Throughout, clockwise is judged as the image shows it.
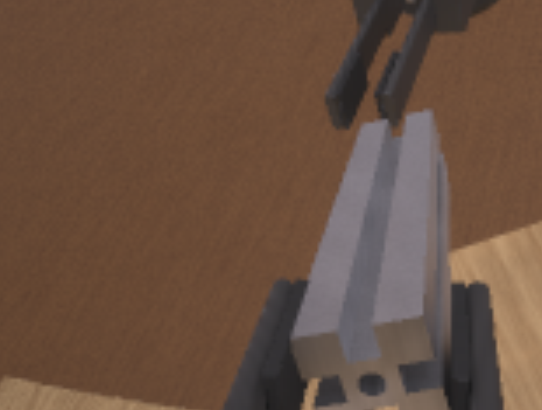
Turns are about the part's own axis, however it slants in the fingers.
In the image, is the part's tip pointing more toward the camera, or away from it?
Away
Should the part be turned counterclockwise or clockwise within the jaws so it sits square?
Clockwise
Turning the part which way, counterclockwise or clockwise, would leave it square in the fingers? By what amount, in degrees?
13 degrees clockwise
